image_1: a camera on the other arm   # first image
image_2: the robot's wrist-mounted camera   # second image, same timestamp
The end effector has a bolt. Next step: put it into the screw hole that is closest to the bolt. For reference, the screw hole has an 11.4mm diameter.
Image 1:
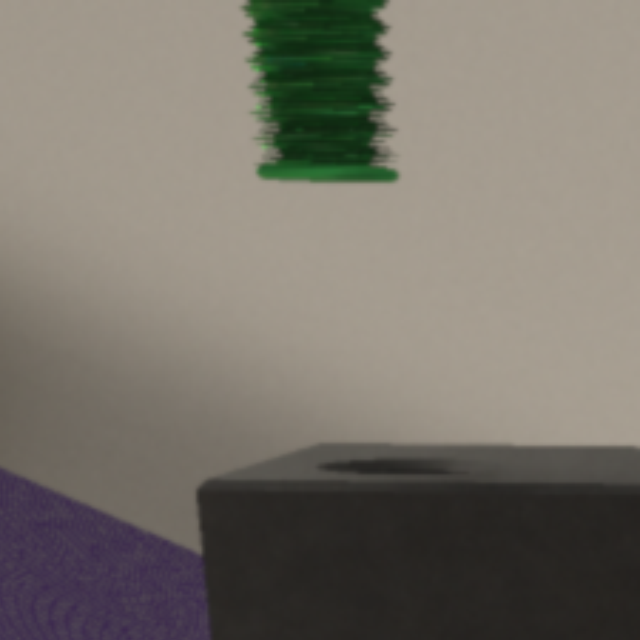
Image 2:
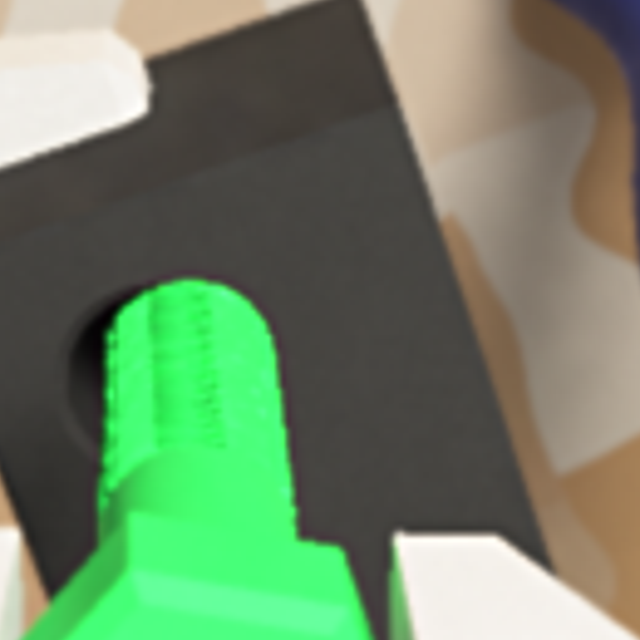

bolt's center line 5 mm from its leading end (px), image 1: (322, 101)
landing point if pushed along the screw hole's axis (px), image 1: (349, 460)
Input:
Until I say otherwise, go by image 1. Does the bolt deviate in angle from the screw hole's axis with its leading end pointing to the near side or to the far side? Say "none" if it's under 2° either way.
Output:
none
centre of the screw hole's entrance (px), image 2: (155, 383)
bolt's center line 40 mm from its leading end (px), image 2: (197, 571)
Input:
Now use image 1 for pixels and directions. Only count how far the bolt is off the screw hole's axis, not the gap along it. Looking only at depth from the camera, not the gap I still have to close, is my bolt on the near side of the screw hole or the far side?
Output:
It's on the far side.
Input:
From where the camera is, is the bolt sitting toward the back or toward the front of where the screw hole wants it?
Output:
back
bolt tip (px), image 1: (328, 180)
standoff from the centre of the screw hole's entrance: 18.7 mm
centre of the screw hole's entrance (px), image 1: (410, 466)
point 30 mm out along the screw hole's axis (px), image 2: (155, 521)
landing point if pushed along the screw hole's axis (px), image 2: (186, 288)
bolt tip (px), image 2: (189, 362)
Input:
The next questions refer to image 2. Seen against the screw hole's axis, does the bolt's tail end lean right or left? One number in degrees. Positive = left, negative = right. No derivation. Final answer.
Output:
0
